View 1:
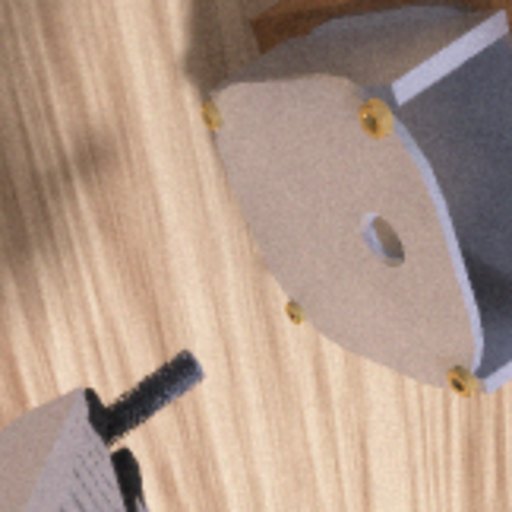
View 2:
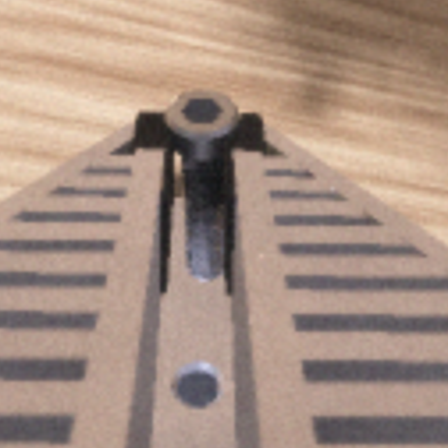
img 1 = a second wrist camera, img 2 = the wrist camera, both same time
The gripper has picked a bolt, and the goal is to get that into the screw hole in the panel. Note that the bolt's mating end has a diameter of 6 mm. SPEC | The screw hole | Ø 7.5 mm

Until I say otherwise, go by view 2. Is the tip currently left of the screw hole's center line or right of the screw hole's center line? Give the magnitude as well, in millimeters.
right, 0.8 mm

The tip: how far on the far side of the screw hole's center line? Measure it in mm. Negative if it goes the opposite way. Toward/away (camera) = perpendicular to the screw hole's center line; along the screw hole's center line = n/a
-0.2

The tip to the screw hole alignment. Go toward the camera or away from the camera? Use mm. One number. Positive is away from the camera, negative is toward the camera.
0.2

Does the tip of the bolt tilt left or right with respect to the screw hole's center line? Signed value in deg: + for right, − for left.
2

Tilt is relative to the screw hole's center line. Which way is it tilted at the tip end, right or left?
right
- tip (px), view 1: [195, 363]
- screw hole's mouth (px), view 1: [381, 240]
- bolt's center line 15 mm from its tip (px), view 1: [115, 421]
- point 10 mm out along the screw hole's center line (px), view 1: [328, 277]
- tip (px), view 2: [206, 265]
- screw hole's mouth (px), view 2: [198, 385]
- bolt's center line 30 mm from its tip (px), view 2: [202, 120]
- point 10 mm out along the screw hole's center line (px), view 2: [199, 354]
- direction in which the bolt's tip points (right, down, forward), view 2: [-0.01, 0.71, 0.71]
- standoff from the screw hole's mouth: 34.5 mm
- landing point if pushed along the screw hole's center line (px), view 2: [202, 386]
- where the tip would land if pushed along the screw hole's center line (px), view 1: [381, 236]
